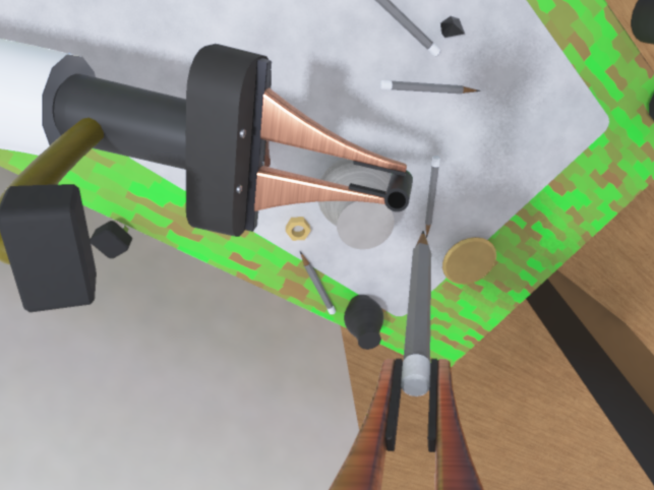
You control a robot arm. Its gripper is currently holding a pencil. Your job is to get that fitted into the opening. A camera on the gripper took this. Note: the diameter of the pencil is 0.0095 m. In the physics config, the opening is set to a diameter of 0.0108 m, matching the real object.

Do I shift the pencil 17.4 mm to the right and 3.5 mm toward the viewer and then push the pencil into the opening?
Not yet. That move goes the wrong way. Shift the pencil 17.4 mm to the left and 3.5 mm toward the viewer. Then push it straight in.
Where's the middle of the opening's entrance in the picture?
[396, 200]
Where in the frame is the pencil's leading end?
[423, 231]
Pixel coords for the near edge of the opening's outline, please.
[398, 191]
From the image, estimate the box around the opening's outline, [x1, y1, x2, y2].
[387, 191, 405, 208]
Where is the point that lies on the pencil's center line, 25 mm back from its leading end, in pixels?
[422, 253]
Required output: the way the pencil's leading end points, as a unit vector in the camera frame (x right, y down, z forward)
[0.05, -0.47, 0.88]
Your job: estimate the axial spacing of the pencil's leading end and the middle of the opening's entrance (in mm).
27.5
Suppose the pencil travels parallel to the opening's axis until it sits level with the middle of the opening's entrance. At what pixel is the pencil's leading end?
[425, 210]
